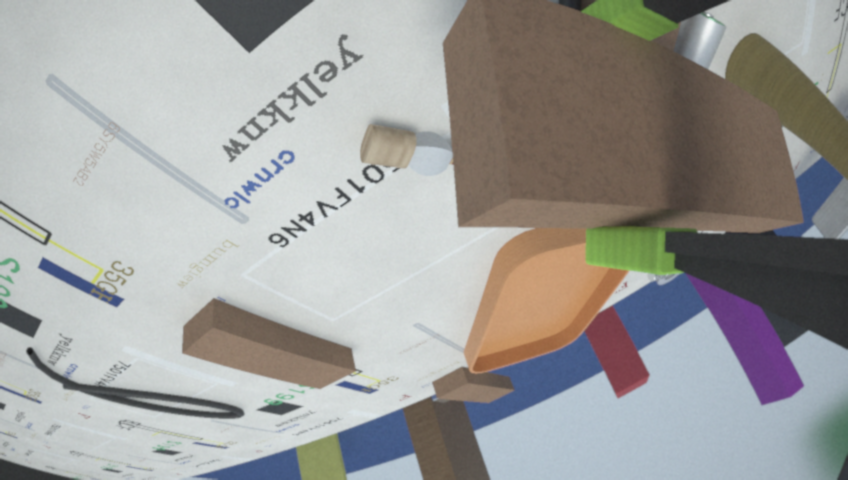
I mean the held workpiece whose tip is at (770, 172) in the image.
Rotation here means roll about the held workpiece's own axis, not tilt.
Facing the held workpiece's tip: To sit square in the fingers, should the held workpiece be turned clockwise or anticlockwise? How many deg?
12 deg anticlockwise

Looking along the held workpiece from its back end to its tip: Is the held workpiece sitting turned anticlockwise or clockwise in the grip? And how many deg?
12 deg anticlockwise

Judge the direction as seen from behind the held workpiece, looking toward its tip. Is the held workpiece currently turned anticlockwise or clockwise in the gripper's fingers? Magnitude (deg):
12 deg anticlockwise

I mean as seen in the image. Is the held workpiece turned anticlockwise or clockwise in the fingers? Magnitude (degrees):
12 deg anticlockwise
